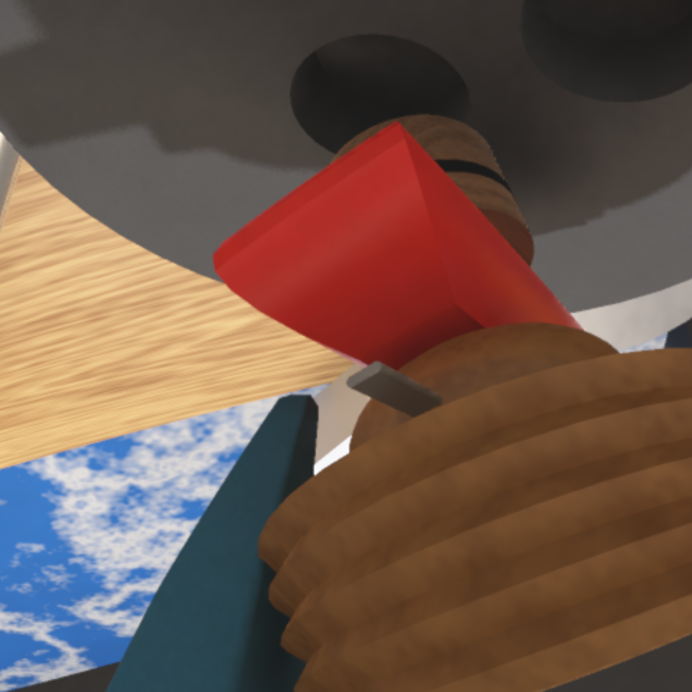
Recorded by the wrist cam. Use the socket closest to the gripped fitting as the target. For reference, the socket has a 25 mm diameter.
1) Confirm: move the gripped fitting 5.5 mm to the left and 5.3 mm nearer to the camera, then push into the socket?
No. Swing the gripped fitting's tail end 20° to the left and 6° further from the camera, pivoting on its tip. Then make that move, and guide it straight in.
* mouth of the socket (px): (379, 105)
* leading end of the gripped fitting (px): (405, 181)
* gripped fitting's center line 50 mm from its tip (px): (530, 528)
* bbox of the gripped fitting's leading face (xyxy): [320, 115, 487, 238]
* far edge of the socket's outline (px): (369, 164)
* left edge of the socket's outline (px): (290, 92)
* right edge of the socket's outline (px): (468, 122)
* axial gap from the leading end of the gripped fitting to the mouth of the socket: 8.2 mm
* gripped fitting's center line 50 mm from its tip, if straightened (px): (356, 553)
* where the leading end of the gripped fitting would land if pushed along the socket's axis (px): (412, 138)
